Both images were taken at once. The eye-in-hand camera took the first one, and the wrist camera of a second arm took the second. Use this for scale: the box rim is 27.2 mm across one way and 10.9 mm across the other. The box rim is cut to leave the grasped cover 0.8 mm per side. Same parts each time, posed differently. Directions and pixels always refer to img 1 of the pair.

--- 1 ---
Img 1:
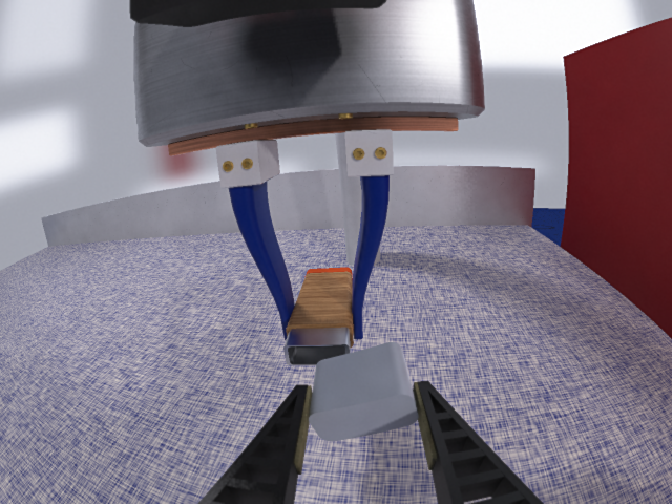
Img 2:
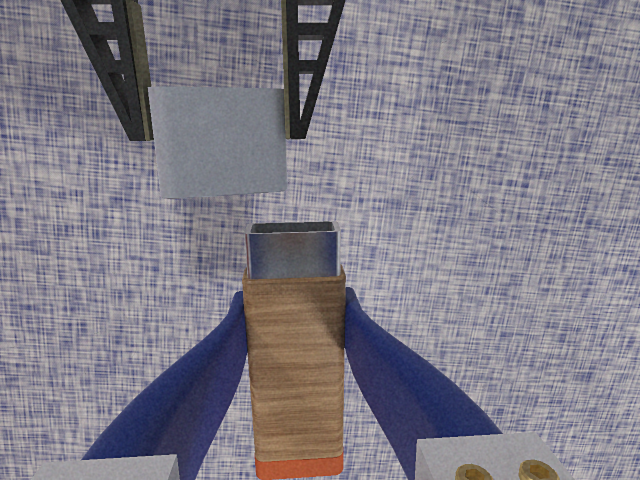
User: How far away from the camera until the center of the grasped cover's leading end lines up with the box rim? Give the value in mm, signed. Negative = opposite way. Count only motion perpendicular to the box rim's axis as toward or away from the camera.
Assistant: 5
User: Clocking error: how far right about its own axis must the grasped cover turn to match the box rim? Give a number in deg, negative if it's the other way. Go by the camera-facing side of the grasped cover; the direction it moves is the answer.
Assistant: 16
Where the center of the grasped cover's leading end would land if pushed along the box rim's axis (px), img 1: [360, 349]

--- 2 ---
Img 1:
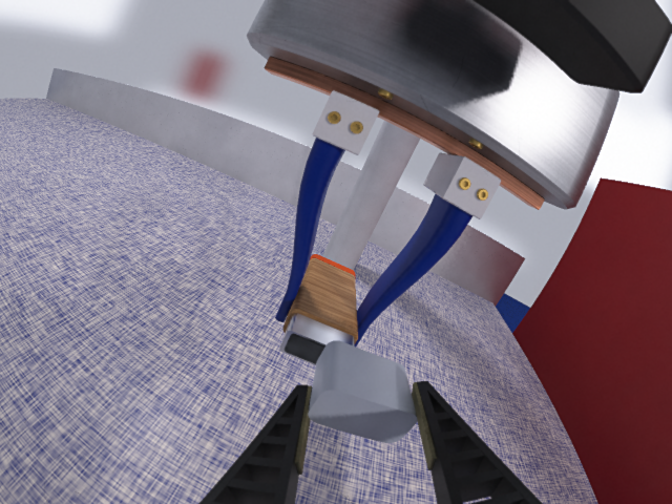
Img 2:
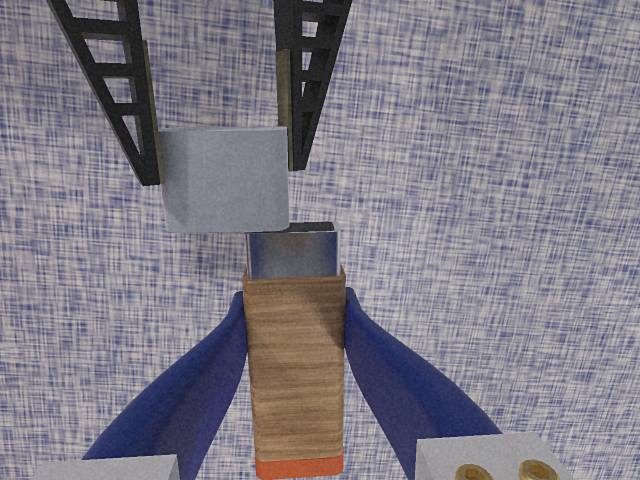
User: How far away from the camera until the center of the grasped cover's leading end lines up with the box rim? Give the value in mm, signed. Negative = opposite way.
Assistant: -4
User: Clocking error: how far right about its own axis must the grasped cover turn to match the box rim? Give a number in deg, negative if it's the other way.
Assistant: -1
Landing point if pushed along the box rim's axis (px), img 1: [361, 365]
